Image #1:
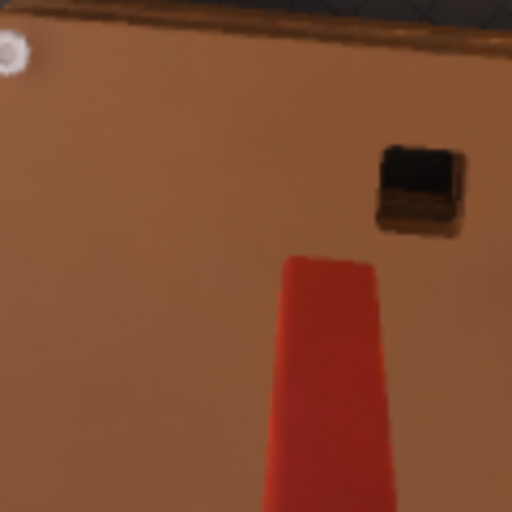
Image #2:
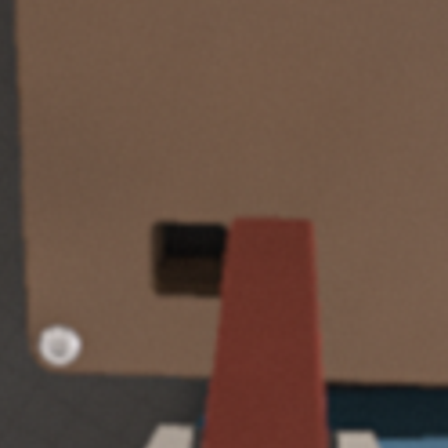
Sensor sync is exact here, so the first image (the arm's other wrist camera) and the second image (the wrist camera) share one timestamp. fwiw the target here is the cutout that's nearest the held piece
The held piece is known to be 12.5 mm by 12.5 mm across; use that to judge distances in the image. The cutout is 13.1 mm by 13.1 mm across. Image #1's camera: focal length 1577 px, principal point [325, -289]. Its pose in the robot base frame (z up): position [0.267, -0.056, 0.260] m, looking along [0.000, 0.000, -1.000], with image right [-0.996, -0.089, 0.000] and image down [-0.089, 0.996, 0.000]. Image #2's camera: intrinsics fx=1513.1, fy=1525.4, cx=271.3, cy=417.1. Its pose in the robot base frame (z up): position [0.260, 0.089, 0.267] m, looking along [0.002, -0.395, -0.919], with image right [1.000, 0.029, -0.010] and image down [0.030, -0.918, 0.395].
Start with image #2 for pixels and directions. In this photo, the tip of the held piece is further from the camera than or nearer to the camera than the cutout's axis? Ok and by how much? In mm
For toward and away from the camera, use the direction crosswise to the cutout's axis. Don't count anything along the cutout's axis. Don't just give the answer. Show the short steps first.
Image #2: leading end at [271, 258], cutout at [189, 259]
Image #1: leading end at [326, 305], cutout at [422, 191]
Let g be the gap along the axis, d the offset away from image #2's camera, and s the offset to the right in image #2
s ≈ 12.7 mm
In image #2 it looks -2.7 mm out along the axis: 0.3 g + 0.95 d - 0.08 s = -2.7
In image #1 it looks 11.8 mm out along the axis: 0.3 g - 0.88 d - 0.36 s = 11.8
Solving: g = 25.6 mm, d = -9.9 mm
Answer: 9.9 mm nearer

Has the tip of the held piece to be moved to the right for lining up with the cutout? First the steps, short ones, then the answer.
Leading end at [271, 258], cutout at [189, 259]
Gap along the axis ≈ 25.5 mm
Pushed straight in, it lands at [272, 211]
Its miss has a component of 76.9 px to the right
Scale that way ≈ 6.06 px/mm
Offset = 76.9 / 6.06 = 12.7 mm
Answer: No

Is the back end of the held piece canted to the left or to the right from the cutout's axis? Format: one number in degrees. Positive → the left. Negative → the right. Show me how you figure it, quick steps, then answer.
Leading end at [271, 258]
50 mm back along its center line: [267, 386]
If it were straight, that would be at [267, 386]
The difference has a component of 0.0 px to the left
At about 8.46 px/mm, that's 0.0 / 8.46 = 0.0 mm
Its back end leans asin(0.0 / 50) = 0° that way
Answer: 0
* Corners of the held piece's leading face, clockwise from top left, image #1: [283, 254], [377, 263], [368, 357], [275, 348]
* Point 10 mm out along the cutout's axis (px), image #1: [426, 213]
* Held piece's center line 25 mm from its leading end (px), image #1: [326, 386]
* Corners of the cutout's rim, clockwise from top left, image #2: [150, 220], [229, 222], [228, 298], [150, 296]
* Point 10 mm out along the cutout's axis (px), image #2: [185, 278]
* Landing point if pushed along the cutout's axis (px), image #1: [326, 241]
